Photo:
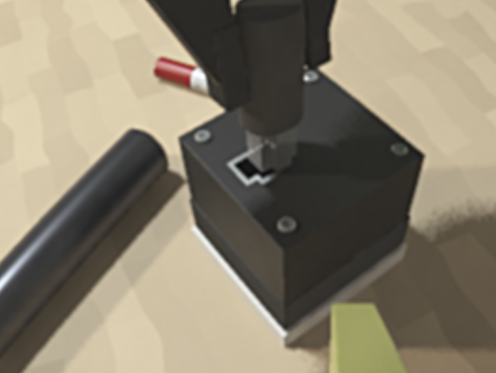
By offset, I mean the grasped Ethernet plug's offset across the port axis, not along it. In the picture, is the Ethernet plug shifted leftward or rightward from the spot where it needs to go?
It's shifted rightward.
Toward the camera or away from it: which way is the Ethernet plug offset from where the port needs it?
Away
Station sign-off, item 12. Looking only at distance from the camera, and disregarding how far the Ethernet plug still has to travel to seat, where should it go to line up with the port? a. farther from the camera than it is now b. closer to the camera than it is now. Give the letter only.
b
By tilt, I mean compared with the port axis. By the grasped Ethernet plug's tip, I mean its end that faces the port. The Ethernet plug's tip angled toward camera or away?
toward
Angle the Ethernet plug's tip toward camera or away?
away
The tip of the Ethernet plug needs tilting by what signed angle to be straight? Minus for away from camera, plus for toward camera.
-3°
